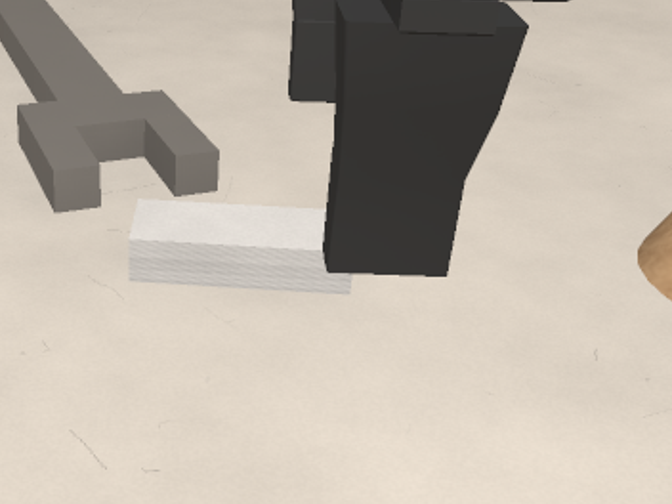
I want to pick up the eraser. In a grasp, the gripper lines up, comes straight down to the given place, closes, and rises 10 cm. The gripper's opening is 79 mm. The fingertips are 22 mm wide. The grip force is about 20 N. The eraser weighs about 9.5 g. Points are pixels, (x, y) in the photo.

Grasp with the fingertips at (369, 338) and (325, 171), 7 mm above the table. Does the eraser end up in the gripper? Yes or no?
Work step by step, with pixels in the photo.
Way in: clear.
The fingers overlap it by 4 mm from their tips.
Width at the pads: 20 mm
Once gripped, the pads press on it head-on.
Weight: about 9.5 g
Center of mass: (240, 245), 21 mm horizontally from the middle of where it's gripped
The pads can hold that.
Answer: Yes
